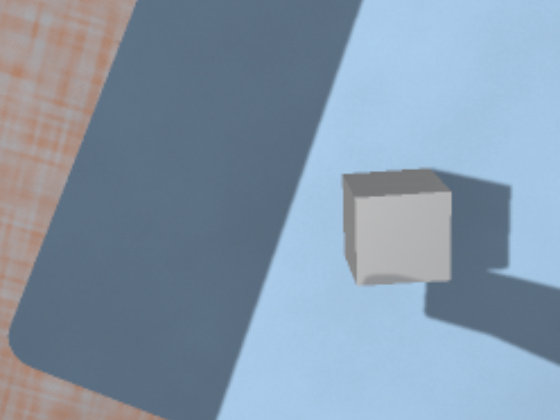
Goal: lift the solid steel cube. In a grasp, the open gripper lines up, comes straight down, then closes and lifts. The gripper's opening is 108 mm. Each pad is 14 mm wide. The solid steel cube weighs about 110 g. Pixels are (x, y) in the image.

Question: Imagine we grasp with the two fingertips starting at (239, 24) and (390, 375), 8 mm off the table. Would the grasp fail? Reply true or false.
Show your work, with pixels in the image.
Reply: Way in: clear.
The fingers overlap it by 16 mm from their tips.
They meet a corner or a slope.
That's too steep for friction to hold.
Answer: true
